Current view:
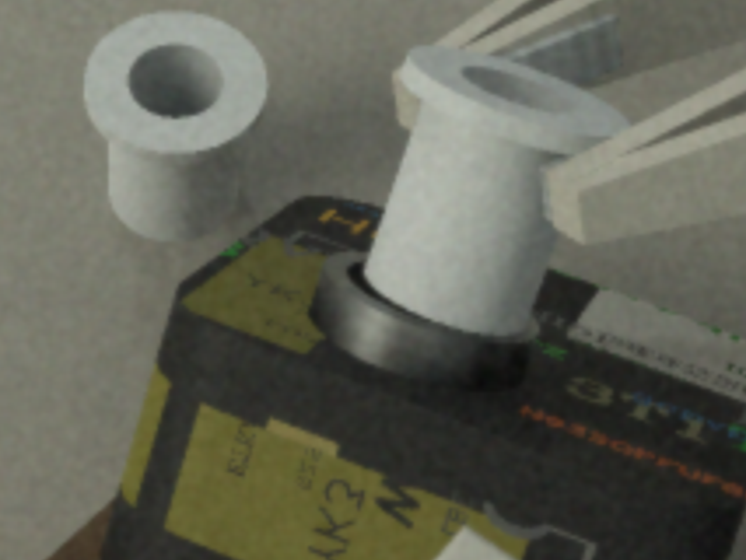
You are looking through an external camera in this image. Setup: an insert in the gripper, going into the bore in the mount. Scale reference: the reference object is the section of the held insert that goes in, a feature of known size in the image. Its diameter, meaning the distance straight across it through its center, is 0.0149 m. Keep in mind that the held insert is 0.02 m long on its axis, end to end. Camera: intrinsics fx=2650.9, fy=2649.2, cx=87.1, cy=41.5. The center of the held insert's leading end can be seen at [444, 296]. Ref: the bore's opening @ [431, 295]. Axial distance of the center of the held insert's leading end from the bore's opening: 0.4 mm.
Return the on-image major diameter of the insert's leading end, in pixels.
170 px
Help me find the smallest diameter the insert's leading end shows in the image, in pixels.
50 px
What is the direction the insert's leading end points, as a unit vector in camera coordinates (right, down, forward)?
[-0.29, 0.92, 0.25]
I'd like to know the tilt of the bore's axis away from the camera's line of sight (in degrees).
74 deg
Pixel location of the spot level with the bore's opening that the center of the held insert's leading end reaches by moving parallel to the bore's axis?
[443, 301]
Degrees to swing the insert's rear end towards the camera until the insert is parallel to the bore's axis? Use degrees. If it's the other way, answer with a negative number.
-1
